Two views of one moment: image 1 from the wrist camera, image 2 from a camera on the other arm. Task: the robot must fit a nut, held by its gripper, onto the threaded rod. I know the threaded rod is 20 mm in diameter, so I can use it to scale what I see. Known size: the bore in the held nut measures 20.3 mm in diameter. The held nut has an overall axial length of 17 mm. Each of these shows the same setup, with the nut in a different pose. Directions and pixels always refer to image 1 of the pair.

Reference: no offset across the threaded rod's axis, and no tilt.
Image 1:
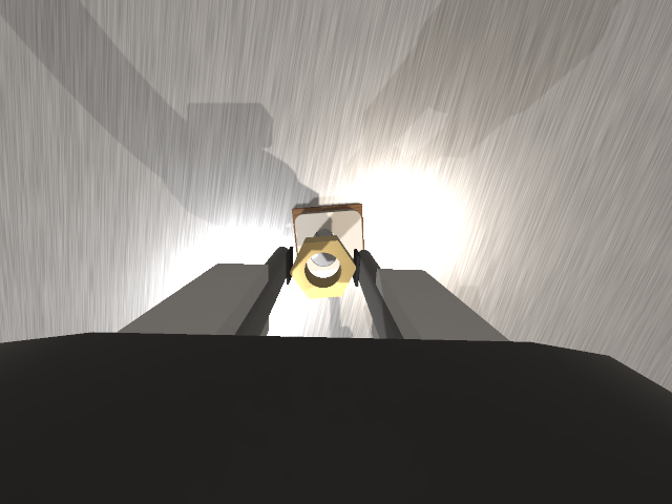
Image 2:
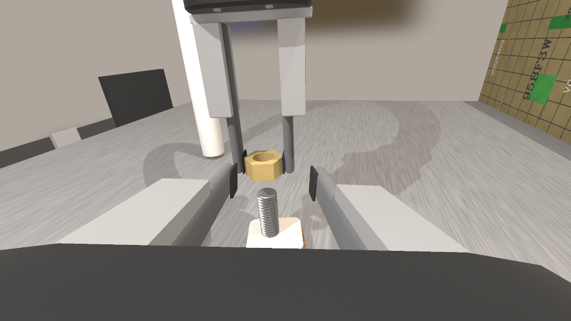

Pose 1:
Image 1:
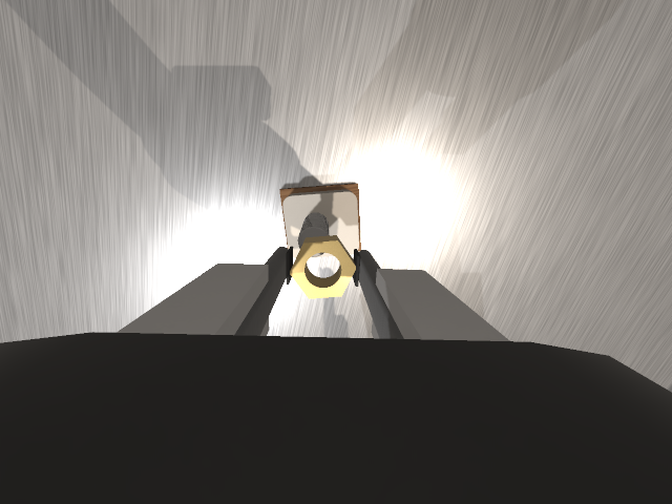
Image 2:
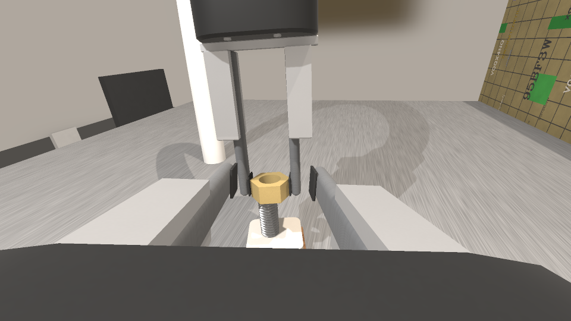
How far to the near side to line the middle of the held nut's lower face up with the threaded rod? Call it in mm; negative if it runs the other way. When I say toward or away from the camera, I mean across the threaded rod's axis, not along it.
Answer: +11.1
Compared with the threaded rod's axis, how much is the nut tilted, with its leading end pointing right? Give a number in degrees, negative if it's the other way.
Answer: +1
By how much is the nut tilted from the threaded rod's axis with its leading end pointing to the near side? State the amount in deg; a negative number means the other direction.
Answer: -5
